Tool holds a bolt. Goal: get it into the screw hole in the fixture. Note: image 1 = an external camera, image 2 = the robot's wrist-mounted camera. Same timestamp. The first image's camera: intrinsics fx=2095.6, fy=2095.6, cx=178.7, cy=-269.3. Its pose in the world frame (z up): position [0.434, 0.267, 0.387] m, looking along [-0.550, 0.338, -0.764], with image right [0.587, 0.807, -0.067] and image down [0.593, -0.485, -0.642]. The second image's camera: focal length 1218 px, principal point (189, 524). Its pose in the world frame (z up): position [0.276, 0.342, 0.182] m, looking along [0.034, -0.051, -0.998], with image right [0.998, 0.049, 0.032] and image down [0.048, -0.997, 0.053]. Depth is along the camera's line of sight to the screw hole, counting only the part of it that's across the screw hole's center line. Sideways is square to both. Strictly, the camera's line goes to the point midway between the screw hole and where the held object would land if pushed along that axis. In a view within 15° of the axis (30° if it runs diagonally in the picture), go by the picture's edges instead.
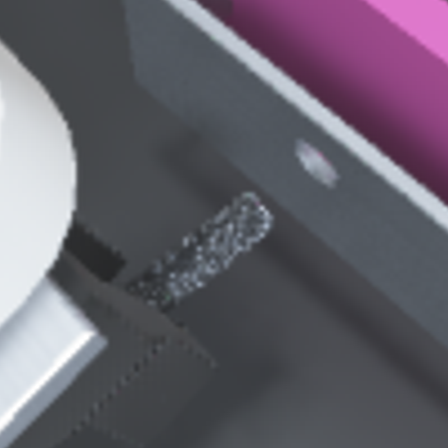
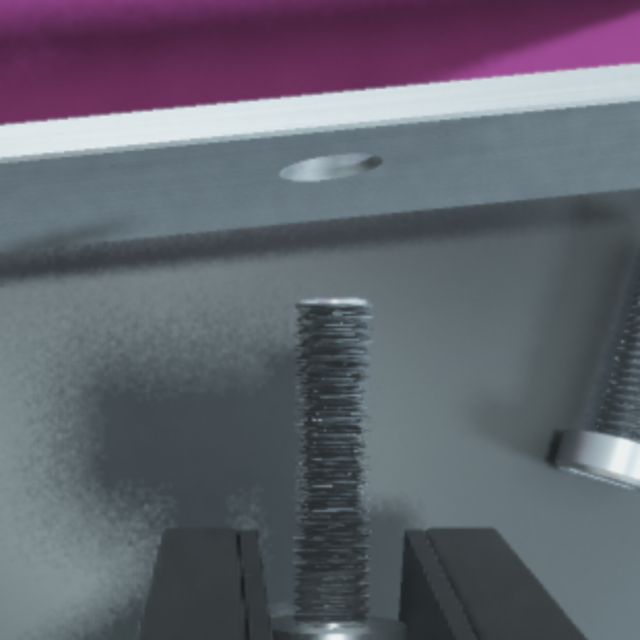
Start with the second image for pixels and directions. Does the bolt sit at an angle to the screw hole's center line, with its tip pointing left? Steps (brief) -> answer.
Tip at (333, 302)
30 mm back along its center line: (331, 601)
If it were straight, that would be at (362, 599)
The difference has a component of 30.8 px left
At about 9.95 px/mm, that's 30.8 / 9.95 = 3.1 mm
Its tail end leans asin(3.1 / 30) = 6° that way, so its tip points right
Final answer: no
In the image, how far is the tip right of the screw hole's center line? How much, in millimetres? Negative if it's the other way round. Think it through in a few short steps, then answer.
Tip at (333, 302), screw hole at (331, 167)
Gap along the axis ≈ 13.3 mm
Pushed straight in, it lands at (320, 168)
Its miss has a component of 10.6 px left
Scale that way ≈ 10.17 px/mm
Offset = 10.6 / 10.17 = 1.0 mm
Final answer: -1.0
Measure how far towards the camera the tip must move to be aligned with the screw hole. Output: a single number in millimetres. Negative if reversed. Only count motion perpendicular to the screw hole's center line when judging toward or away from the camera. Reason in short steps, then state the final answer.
The second image: tip at (333, 302), screw hole at (331, 167)
The first image: tip at (258, 210), screw hole at (316, 164)
Let g be the gap along the axis, d the offset away from the second image's camera, and s the offset to the right in the second image
s ≈ -1.0 mm
In the second image it looks 12.9 mm out along the axis: 0.98 g + 0.21 d = 12.9
In the first image it looks -1.0 mm across the axis (down is positive): 0.5 d + 0.86 s = -1.0
Solving: g = 13.2 mm, d = -0.3 mm
Final answer: -0.3
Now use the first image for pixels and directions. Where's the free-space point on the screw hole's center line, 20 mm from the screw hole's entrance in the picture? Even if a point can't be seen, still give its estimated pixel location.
(236, 241)
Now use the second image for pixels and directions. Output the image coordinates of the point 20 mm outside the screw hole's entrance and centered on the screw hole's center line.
(350, 369)
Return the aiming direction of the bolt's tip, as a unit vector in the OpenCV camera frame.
[0.00, -1.00, -0.06]
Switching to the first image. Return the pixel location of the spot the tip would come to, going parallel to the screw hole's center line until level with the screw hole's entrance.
(311, 159)
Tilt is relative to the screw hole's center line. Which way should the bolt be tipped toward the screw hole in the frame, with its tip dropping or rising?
rising
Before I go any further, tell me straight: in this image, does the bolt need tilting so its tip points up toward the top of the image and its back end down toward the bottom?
Yes
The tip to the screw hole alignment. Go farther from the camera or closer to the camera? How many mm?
closer, 0.3 mm
